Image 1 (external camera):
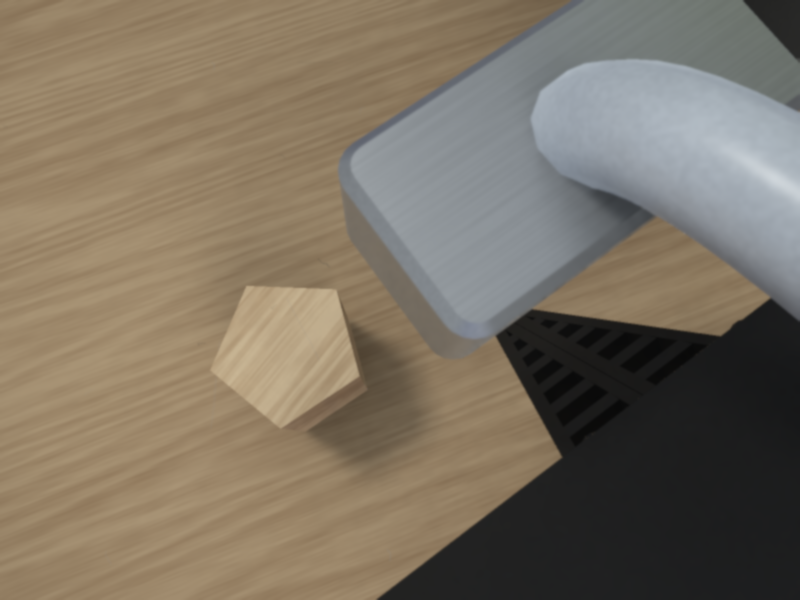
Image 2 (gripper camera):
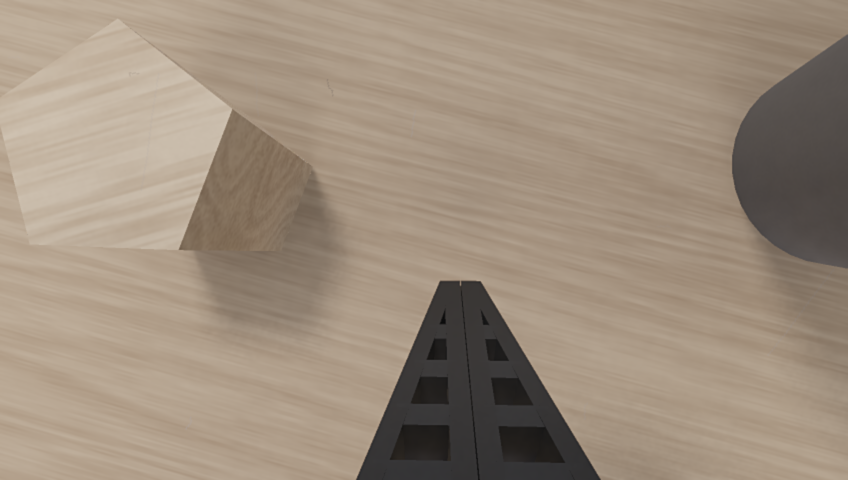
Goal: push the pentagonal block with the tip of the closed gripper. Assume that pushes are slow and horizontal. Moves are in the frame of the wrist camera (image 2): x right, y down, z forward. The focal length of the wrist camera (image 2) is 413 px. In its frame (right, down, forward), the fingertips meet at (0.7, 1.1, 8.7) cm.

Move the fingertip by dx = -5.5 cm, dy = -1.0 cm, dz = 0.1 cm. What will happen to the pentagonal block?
It slides, and turns clockwise by about 35° (seen from above).

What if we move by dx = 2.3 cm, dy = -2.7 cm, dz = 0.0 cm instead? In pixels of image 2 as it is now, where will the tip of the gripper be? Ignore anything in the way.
(566, 163)

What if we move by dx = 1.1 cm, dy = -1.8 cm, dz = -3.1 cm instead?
(560, 191)
